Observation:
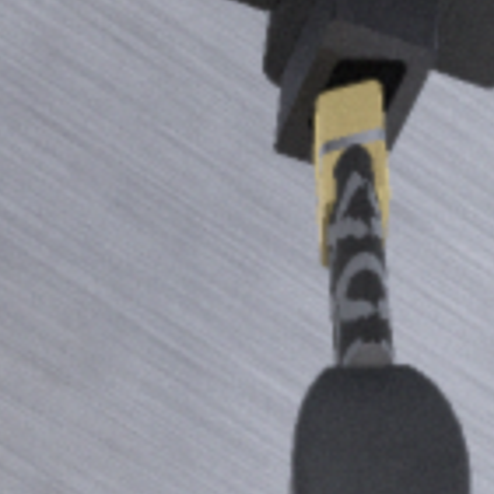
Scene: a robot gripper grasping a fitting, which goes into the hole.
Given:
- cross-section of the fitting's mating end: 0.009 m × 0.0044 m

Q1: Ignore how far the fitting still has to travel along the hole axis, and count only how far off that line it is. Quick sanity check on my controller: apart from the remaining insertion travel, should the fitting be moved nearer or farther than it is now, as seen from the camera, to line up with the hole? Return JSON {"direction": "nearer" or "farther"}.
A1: {"direction": "nearer"}
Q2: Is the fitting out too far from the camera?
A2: Yes
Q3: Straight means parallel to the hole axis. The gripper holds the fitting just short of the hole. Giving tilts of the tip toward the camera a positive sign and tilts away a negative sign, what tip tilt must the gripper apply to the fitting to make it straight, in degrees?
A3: -7°
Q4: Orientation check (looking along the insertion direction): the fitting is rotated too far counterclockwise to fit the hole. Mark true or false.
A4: True
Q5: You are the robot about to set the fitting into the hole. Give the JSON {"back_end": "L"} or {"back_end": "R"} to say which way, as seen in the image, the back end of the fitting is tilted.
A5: {"back_end": "R"}
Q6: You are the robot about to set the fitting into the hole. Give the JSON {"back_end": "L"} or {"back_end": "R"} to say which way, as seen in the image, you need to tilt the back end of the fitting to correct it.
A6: {"back_end": "L"}
